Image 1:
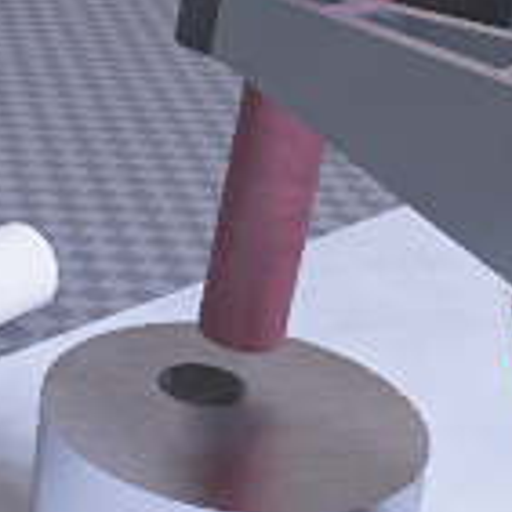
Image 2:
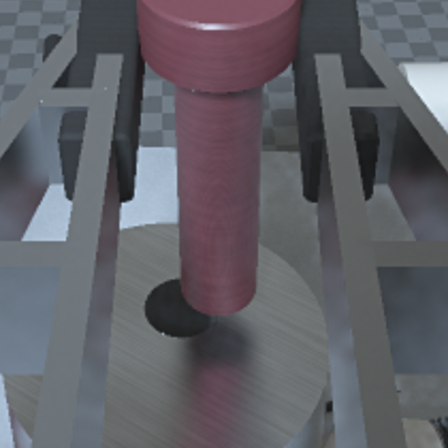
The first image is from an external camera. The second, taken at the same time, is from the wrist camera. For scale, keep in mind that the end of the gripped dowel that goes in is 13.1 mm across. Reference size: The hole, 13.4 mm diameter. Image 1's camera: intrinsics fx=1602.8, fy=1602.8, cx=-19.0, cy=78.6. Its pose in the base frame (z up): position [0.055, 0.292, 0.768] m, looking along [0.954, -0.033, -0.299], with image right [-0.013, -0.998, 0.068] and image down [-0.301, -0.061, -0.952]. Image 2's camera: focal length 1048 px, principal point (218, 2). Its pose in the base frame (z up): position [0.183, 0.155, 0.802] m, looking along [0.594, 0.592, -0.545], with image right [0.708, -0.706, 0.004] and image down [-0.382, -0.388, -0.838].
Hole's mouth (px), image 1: (202, 384)
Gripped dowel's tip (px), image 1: (240, 330)
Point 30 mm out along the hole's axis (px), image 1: (225, 196)
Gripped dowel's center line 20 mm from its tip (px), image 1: (265, 210)
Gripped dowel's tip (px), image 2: (218, 283)
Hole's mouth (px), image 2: (181, 307)
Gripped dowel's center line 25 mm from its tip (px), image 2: (218, 184)
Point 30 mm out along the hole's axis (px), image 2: (179, 180)
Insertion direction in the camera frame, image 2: [0.00, 0.84, 0.55]
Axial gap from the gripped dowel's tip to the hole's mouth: 7.3 mm
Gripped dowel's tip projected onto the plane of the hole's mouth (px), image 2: (218, 312)
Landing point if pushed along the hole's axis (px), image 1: (234, 374)
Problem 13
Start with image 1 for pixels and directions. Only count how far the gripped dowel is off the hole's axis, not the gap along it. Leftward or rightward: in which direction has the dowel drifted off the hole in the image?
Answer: Rightward
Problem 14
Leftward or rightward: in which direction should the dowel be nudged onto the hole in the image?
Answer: Leftward
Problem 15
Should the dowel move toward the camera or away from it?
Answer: toward
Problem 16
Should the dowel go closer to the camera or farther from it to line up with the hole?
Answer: Closer
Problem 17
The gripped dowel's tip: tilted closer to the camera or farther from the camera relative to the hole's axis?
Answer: Farther
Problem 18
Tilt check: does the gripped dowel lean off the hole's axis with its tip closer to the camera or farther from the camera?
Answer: Farther
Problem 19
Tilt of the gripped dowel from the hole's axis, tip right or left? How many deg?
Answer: 4 deg left
